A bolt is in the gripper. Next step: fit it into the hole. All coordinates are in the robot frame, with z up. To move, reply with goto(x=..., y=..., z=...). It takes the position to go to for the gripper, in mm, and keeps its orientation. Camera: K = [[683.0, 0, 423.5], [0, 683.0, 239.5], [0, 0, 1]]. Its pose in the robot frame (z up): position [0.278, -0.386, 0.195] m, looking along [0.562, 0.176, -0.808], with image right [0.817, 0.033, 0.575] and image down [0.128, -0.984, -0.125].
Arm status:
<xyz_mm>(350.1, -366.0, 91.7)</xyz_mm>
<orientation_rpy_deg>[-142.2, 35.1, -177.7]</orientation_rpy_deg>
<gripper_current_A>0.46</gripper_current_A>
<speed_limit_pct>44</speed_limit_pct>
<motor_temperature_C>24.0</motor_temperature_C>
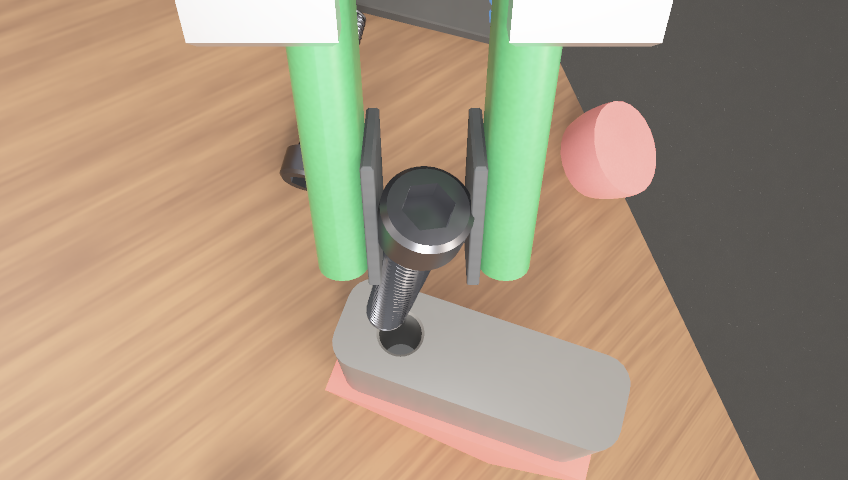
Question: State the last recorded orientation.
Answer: [-142.2, 35.1, -177.7]

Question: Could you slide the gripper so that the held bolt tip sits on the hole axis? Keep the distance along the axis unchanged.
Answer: goto(x=352.9, y=-366.6, z=93.7)
